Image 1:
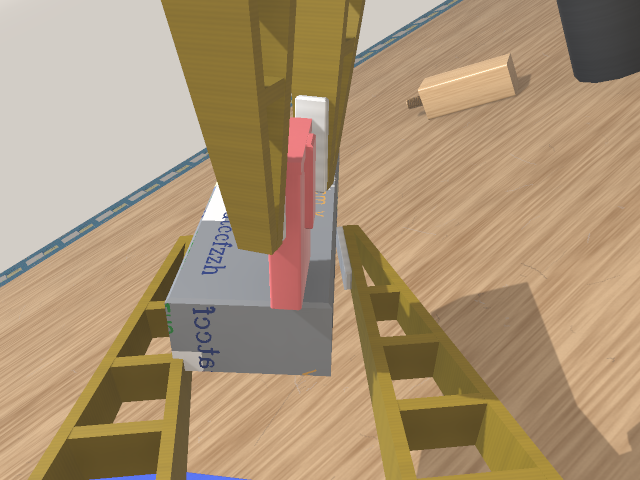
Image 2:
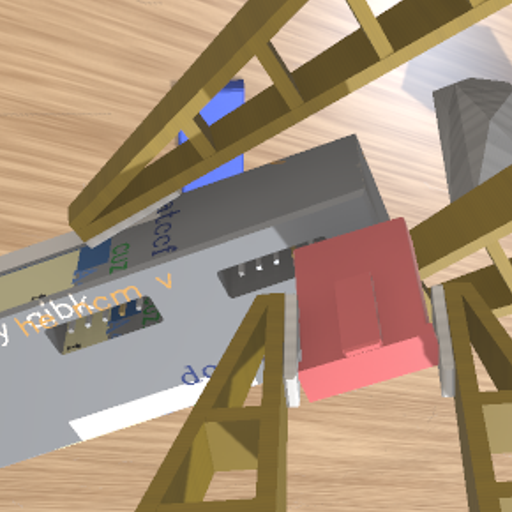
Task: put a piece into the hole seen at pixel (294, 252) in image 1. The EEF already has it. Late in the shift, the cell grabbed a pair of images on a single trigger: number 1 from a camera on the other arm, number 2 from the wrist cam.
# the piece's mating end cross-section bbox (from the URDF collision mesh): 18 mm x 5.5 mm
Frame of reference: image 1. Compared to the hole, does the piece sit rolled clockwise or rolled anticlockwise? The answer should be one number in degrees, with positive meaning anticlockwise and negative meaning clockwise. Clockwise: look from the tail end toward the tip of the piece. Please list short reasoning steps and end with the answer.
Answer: Across its tip, its midline runs from [277, 280] to [306, 282]
Matched to the hole, that would run from [277, 280] to [306, 281]
So it's rolled about 2° clockwise
Final answer: -2
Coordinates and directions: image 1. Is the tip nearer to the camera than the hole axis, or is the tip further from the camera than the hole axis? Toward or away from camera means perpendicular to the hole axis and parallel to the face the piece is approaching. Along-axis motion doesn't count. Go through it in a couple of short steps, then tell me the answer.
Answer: Image 1: tip at [291, 281], hole at [294, 252]
Image 2: tip at [352, 245], hole at [276, 267]
Let g be the gap along the axis, d the offset away from image 1's camera, and s the offset to the right in image 1
s ≈ -0.6 mm
In image 1 it looks -5.5 mm out along the axis: 0.85 g + 0.53 d = -5.5
In image 2 it looks 11.9 mm across the axis (right is positive): -0.91 d - 0.42 s = 11.9
Solving: g = 1.5 mm, d = -12.8 mm
Final answer: nearer
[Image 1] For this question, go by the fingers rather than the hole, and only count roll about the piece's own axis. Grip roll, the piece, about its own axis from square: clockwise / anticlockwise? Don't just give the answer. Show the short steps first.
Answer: Across its tip, its midline runs from [277, 280] to [306, 282]
Square in the fingers, that would run from [278, 278] to [305, 284]
So it's rolled about 15° anticlockwise
Final answer: anticlockwise
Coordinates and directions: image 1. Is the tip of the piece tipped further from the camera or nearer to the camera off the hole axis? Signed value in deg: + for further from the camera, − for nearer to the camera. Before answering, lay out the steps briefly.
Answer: If it were straight, the piece would be seen about 55° from end-on
It's seen about 55° from end-on
Its tail end leans 55 - 55 = 0°
Final answer: 0
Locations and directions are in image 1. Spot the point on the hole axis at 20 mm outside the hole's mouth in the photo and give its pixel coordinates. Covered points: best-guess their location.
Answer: [292, 163]
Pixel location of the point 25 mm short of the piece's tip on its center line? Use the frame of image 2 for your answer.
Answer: [368, 350]
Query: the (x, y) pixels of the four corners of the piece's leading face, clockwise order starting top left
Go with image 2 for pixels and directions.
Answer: [292, 248], [403, 214], [412, 242], [304, 275]
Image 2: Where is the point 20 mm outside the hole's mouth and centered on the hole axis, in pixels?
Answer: [281, 350]
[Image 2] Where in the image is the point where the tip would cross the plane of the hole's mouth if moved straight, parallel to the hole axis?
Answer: [352, 239]
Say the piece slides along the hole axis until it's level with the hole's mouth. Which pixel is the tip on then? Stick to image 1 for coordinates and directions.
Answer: [291, 288]
